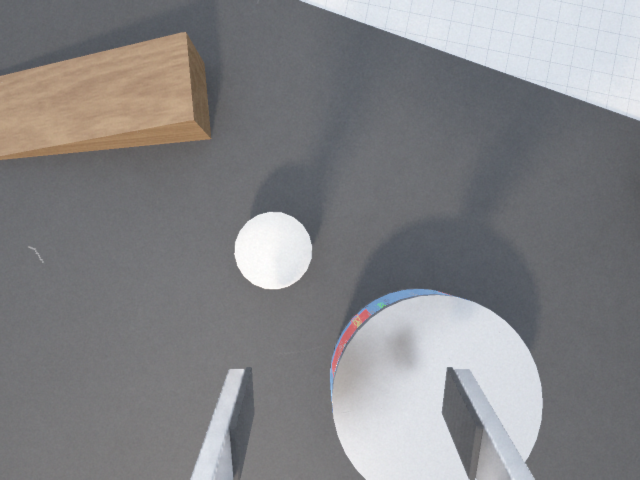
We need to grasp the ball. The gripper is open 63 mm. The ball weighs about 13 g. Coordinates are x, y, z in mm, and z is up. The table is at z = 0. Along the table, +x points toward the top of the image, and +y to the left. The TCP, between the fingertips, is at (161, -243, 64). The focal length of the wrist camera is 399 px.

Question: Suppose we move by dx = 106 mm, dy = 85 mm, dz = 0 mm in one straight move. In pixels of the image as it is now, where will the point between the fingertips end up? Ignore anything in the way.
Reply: (98, 75)

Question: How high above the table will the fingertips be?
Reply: 64 mm

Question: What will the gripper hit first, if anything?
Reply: Nothing

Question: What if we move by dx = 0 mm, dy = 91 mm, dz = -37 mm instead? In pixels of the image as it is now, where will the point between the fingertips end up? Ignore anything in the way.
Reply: (126, 361)

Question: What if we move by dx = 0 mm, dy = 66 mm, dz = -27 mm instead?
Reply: (178, 367)

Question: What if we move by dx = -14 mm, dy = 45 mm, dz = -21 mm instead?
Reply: (225, 409)

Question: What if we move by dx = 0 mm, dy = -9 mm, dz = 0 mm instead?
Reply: (376, 390)

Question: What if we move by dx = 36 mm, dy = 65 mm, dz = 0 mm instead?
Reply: (153, 281)
